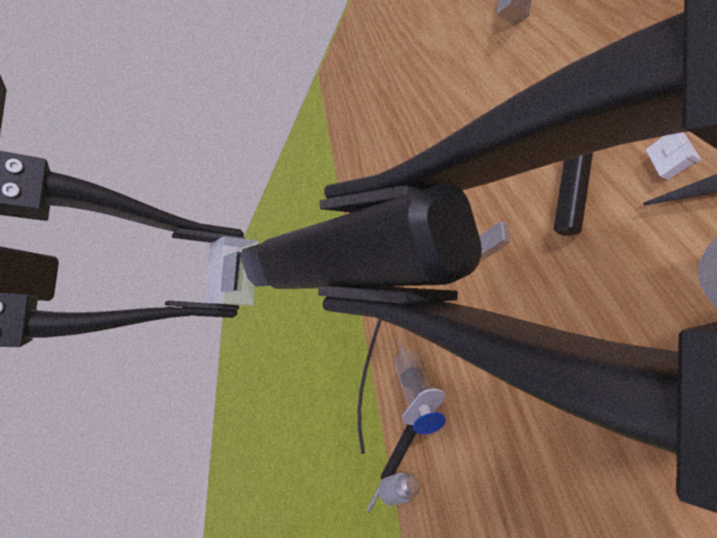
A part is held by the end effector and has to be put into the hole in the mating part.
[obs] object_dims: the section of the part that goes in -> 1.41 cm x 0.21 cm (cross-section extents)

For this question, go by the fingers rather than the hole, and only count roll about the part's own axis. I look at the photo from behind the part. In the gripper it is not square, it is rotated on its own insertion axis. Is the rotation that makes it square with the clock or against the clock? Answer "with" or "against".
with
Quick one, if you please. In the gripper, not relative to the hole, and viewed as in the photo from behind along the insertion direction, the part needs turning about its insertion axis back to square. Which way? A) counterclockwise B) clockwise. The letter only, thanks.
B
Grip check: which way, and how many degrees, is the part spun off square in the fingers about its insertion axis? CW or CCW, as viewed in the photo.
CCW 19.6°
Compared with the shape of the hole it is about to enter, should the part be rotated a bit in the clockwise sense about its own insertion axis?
Yes
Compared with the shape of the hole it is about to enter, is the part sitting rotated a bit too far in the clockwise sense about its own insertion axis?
No
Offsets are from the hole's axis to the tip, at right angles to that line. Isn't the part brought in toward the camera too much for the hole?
Yes
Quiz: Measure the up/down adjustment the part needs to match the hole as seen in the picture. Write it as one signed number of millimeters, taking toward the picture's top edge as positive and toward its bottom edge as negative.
-1 mm
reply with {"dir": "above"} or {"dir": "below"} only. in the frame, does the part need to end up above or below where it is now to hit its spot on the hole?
{"dir": "below"}
